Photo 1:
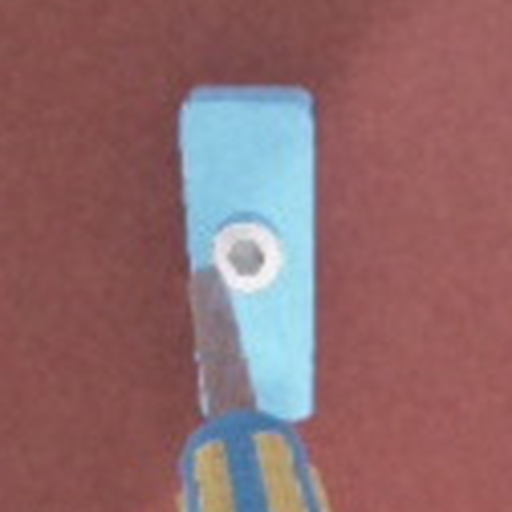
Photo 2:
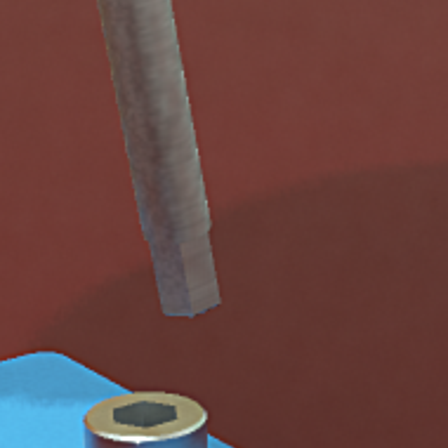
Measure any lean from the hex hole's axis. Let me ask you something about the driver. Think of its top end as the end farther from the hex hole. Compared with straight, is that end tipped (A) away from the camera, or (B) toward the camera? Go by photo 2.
B

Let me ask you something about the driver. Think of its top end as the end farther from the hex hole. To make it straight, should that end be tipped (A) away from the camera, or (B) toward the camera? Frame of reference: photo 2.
A

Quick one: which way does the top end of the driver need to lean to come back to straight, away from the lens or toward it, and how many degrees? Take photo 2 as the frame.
Away from the lens, 5.1°

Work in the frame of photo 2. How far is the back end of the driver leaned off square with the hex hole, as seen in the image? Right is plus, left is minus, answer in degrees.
-8.2°

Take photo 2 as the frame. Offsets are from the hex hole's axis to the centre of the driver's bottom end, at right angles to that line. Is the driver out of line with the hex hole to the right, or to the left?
right

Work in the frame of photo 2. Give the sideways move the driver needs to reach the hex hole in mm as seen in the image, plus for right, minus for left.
-6.1 mm

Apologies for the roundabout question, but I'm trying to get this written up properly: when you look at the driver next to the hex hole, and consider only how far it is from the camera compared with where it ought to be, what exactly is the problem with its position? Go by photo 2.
It's too far from the camera

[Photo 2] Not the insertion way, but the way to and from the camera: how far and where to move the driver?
3.7 mm closer to the camera

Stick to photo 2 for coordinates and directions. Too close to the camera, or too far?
Too far.
